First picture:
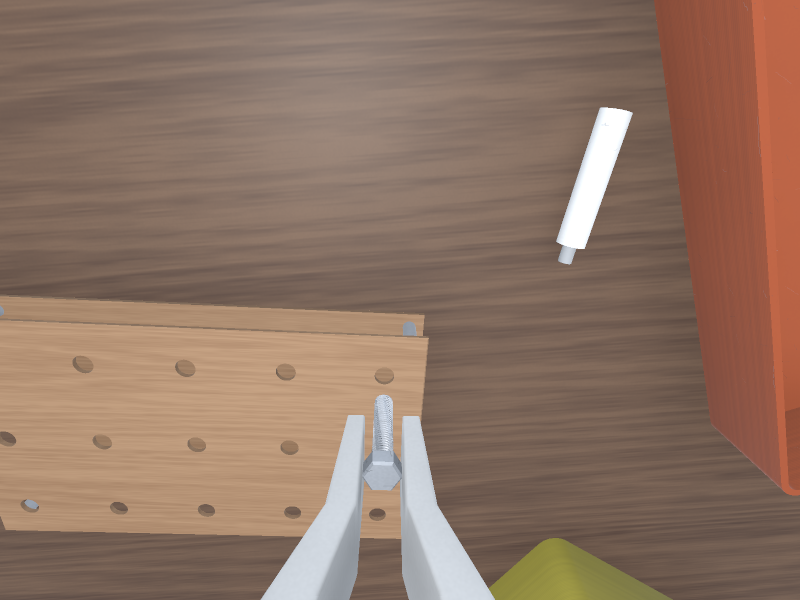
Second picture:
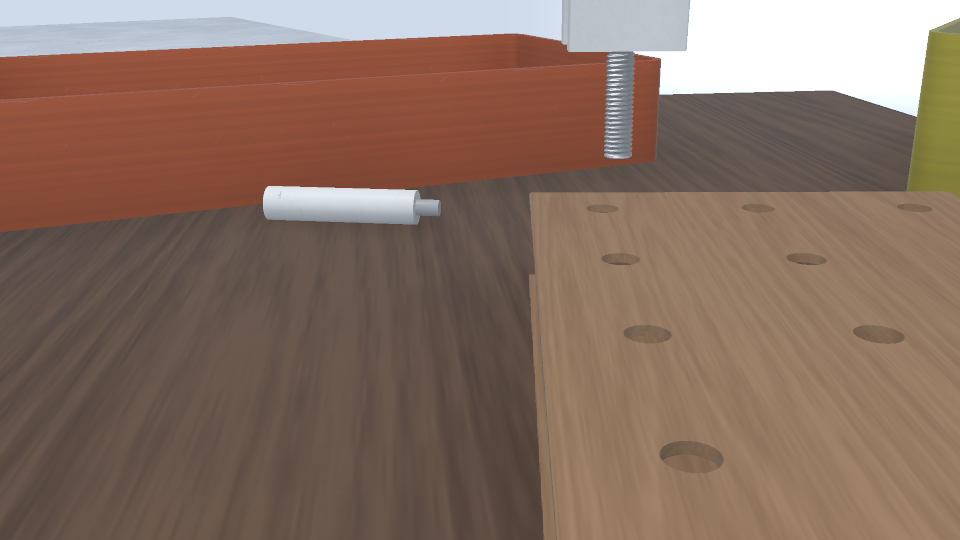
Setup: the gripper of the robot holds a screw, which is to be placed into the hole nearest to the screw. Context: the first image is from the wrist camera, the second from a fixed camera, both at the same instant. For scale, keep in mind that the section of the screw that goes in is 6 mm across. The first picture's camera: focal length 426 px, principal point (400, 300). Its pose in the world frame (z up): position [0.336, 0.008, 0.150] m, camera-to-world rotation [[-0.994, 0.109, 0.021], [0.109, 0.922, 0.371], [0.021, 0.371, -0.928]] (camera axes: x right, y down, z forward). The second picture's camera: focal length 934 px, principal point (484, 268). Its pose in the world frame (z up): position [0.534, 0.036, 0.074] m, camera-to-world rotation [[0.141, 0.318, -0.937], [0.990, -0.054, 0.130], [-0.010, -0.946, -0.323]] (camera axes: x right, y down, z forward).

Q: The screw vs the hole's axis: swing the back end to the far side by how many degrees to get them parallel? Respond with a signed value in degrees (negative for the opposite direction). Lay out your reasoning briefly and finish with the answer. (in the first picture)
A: Tip at (383, 401)
30 mm back along its center line: (382, 469)
If it were straight, that would be at (382, 469)
The difference has a component of 0.4 px to the near side
At about 2.98 px/mm, that's 0.4 / 2.98 = 0.1 mm
Its back end leans asin(0.1 / 30) = 0° that way
So: 0

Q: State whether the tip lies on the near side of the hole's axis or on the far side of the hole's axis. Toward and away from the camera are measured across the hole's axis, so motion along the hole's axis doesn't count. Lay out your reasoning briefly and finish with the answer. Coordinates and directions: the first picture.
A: The first picture: tip at (383, 401), hole at (384, 375)
The second picture: tip at (617, 156), hole at (602, 208)
Let g be the gap along the axis, d the offset away from the first picture's camera, and s the offset to the right in the first picture
s ≈ 0.0 mm
In the first picture it looks 8.3 mm out along the axis: 0.53 g + 0.85 d = 8.3
In the second picture it looks 10.9 mm out along the axis: 0.97 g + 0.03 d + 0.26 s = 10.9
Solving: g = 11.2 mm, d = 2.8 mm
So: Far side
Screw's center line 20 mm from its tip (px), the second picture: (620, 58)
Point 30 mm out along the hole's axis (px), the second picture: (607, 64)
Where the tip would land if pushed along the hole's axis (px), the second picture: (615, 208)
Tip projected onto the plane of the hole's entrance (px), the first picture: (384, 382)

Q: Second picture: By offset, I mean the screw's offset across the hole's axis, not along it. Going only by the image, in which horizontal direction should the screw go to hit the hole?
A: Leftward
